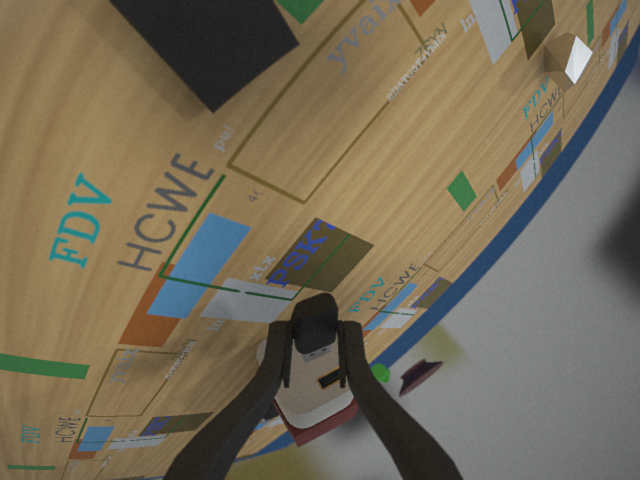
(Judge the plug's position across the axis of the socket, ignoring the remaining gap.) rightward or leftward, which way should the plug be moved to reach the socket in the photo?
rightward
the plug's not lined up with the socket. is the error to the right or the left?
to the left
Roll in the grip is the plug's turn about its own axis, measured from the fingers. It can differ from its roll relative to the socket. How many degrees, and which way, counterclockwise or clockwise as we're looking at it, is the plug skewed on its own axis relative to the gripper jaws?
25 degrees counterclockwise
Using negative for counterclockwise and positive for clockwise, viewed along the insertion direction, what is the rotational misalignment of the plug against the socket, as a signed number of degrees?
+5°
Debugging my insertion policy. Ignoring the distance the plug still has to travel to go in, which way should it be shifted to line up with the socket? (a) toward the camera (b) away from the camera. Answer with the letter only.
a
